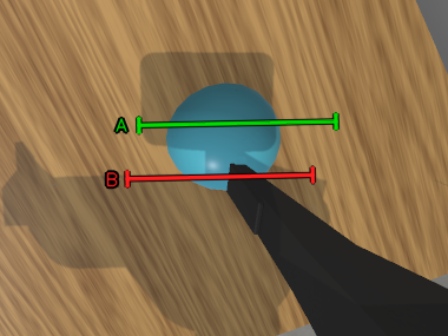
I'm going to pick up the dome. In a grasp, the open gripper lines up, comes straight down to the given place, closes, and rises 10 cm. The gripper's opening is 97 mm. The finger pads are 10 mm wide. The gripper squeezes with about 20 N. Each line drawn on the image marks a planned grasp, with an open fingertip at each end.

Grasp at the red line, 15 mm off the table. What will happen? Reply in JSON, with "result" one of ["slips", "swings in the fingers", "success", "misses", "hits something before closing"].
{"result": "slips"}
